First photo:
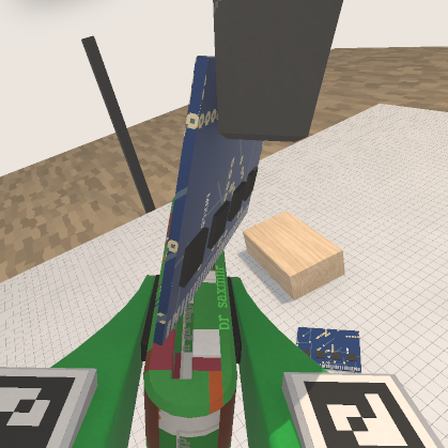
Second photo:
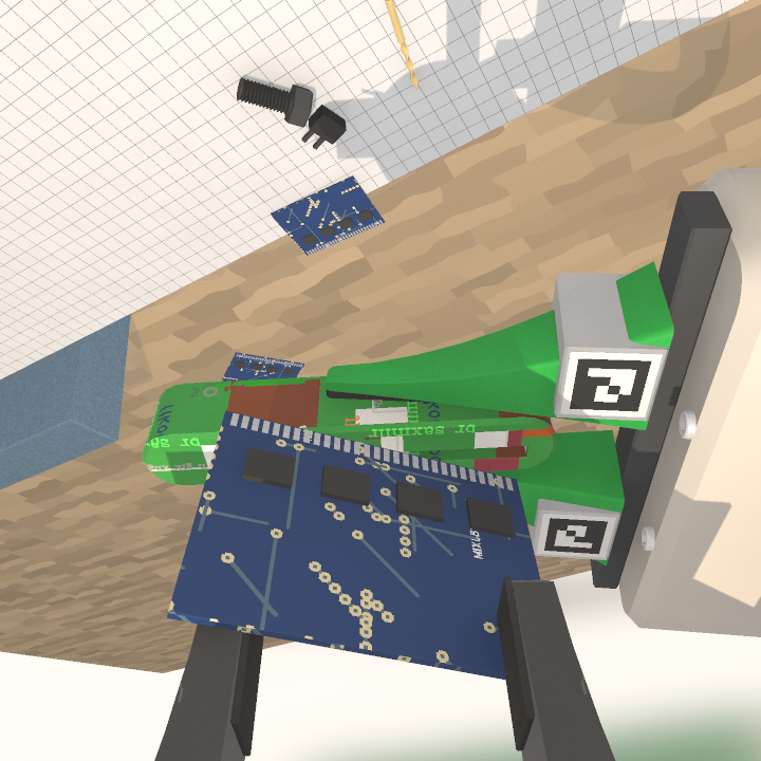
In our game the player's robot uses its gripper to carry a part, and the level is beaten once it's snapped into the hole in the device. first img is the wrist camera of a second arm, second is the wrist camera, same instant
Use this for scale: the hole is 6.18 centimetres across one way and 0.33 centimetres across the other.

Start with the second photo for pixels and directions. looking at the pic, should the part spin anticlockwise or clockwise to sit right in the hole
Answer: anticlockwise
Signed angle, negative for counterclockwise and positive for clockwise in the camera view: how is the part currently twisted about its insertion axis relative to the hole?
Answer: 21°
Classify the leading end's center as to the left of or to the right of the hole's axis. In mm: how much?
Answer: 0.4 mm left
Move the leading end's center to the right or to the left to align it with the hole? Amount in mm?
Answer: 0.4 mm right
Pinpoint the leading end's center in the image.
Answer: [375, 448]
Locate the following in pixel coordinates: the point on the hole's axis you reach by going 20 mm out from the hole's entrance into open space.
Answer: [378, 540]
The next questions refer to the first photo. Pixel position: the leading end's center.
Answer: [213, 259]
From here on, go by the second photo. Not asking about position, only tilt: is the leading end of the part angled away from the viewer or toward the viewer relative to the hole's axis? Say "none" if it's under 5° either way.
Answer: away
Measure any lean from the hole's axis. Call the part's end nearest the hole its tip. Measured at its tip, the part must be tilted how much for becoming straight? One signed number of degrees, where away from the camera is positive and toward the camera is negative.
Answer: -7°
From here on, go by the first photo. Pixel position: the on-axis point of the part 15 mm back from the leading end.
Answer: [225, 202]
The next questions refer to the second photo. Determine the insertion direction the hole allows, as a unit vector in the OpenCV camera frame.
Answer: [-0.01, -0.68, 0.74]
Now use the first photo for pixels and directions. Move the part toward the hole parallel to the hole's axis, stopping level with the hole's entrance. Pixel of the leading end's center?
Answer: [213, 268]
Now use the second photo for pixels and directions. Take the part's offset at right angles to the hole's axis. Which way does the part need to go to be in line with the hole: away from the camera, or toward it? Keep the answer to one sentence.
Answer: It needs to go away from the camera.
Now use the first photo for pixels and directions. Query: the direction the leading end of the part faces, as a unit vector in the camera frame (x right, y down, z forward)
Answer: [-0.17, 0.91, 0.38]
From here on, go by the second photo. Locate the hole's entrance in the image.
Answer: [377, 459]
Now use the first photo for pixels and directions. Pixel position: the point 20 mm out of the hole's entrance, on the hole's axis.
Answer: [189, 191]
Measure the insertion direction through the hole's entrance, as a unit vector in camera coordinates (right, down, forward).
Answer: [-0.04, 0.92, 0.39]
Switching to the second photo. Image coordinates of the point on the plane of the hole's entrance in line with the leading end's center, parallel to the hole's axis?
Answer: [375, 438]
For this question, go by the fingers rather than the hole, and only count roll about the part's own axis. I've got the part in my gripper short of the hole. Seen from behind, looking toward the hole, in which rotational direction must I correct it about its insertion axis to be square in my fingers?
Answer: Counter-clockwise
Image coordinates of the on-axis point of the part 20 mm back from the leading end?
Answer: [375, 522]
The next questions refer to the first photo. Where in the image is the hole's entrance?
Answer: [187, 268]
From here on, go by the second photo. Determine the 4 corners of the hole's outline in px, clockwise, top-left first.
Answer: [227, 460], [528, 446], [526, 457], [230, 471]
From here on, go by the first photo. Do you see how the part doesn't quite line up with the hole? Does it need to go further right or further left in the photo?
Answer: It needs to go further left.
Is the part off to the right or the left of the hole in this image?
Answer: The right
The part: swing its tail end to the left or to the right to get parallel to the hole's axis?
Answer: left
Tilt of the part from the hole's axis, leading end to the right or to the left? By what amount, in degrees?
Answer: 7° left
